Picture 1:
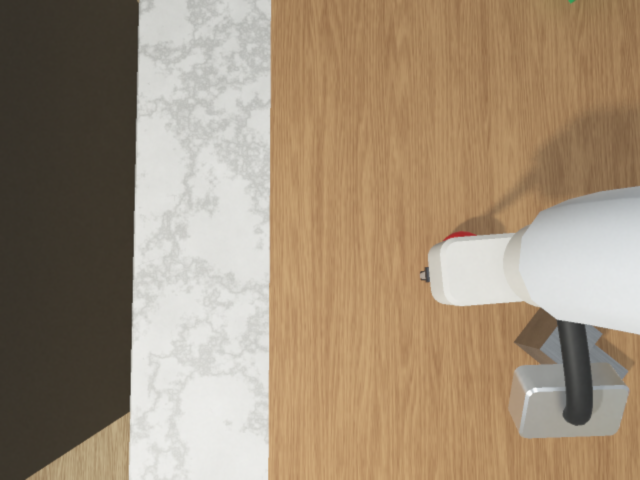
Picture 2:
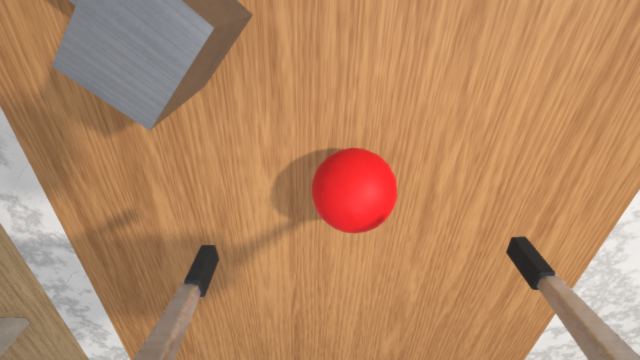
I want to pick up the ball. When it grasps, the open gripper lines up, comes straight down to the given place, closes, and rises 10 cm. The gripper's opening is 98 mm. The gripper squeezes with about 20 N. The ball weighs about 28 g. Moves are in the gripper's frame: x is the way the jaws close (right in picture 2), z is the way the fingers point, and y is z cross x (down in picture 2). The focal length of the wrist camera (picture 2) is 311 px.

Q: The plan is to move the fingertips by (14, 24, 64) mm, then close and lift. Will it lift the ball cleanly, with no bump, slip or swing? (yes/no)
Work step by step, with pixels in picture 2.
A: Open fingertips: (284, 199) and (462, 194)
Their height above the table: 17 mm
Way in: clear.
The fingers overlap it by 26 mm from their tips.
Width at the pads: 42 mm
Once gripped, the pads press on it about 20° from head-on.
Weight: about 28 g
Center of mass: (353, 190), 8 mm horizontally from the middle of where it's gripped
The pads can hold that.
Answer: yes

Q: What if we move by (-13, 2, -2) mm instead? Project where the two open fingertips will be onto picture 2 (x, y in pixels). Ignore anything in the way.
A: (179, 262) and (470, 254)

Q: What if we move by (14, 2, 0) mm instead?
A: (257, 254) and (547, 247)

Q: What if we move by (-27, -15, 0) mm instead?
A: (123, 219) and (432, 210)

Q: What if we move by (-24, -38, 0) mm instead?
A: (106, 156) and (456, 144)

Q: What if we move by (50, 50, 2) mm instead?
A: (359, 332) and (594, 327)

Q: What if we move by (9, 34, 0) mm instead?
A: (257, 313) and (507, 308)

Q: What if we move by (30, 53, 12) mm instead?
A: (314, 314) and (530, 310)

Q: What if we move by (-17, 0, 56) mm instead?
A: (216, 172) and (414, 165)
